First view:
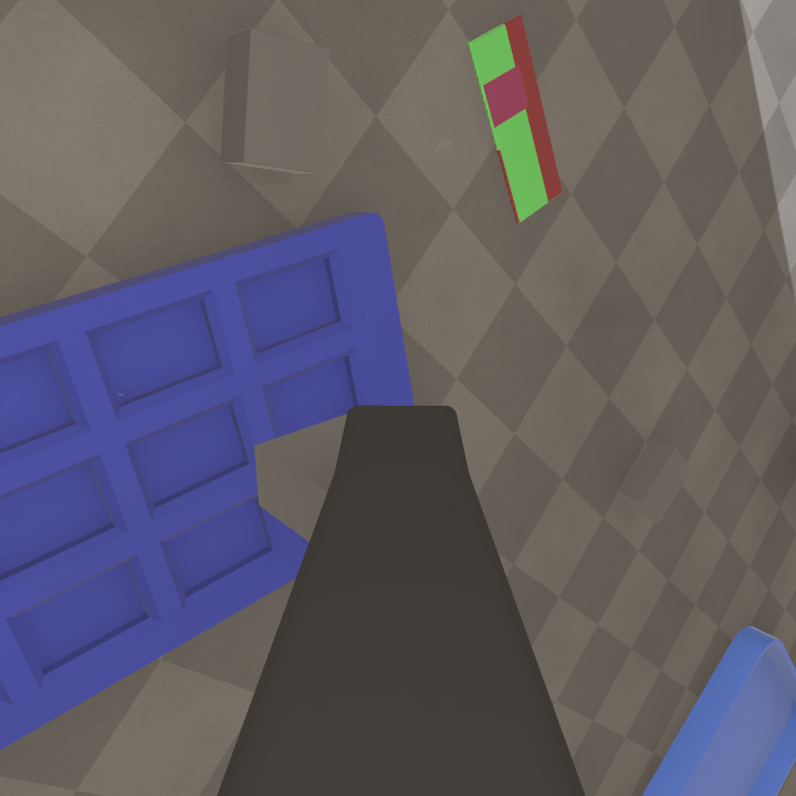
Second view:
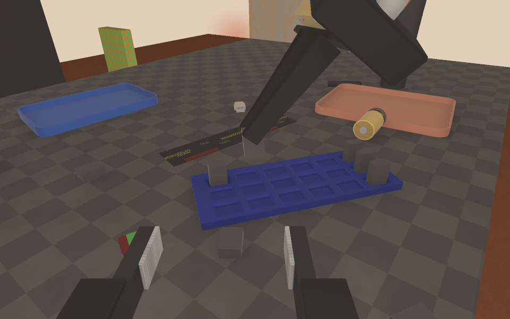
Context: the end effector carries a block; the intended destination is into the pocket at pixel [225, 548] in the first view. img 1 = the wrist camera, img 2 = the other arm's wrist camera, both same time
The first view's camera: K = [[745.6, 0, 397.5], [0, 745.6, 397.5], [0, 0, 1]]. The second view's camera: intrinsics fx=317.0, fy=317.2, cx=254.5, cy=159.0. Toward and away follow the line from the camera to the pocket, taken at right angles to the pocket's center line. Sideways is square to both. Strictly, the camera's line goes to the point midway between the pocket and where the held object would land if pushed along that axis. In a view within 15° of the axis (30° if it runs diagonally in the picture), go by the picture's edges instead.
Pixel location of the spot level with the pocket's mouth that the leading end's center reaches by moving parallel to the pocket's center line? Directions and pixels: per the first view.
[189, 391]

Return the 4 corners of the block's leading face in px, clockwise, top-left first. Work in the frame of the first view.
[253, 445], [346, 413], [348, 468], [258, 504]

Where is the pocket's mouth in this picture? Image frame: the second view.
[247, 175]

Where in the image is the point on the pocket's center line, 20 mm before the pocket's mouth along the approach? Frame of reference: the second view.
[246, 157]

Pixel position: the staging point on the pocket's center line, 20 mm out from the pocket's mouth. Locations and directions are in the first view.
[272, 590]

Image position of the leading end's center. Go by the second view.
[254, 154]

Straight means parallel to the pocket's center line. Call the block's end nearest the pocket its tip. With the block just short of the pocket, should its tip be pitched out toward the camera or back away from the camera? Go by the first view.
Back away from the camera

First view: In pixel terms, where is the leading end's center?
[303, 457]

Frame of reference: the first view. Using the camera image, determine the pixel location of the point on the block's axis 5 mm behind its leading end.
[323, 469]

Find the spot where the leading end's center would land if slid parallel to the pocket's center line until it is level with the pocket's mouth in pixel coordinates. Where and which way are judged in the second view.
[255, 196]

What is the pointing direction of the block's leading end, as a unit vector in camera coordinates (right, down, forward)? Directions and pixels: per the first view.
[-0.66, -0.29, 0.69]

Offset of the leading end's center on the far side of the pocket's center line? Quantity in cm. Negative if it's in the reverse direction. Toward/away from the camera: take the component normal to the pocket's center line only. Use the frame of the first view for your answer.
-2.93

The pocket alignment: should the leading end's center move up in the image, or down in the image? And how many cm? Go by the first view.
Down, 2.02 cm

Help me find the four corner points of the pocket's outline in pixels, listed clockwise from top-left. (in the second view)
[235, 173], [255, 169], [259, 177], [238, 180]

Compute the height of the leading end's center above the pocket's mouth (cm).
4.24 cm

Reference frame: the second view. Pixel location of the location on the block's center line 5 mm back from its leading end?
[254, 148]

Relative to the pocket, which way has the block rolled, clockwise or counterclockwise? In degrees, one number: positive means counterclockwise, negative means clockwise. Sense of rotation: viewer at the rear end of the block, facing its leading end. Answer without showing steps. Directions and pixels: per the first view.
-8

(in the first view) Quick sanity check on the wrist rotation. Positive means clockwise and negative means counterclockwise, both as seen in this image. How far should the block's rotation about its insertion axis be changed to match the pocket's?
-8°
